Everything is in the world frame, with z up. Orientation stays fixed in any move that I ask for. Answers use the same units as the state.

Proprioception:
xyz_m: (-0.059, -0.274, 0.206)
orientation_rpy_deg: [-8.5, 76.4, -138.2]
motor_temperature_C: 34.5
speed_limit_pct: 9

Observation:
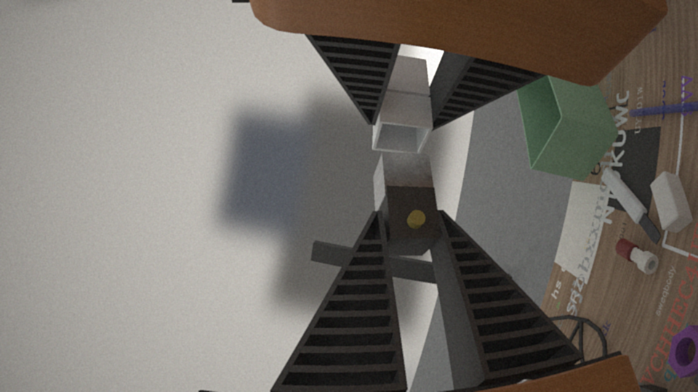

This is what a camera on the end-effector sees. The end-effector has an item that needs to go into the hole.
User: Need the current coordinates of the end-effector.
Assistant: (-0.059, -0.274, 0.206)
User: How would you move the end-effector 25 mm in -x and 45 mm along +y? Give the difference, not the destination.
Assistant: (-0.025, 0.045, 0.000)
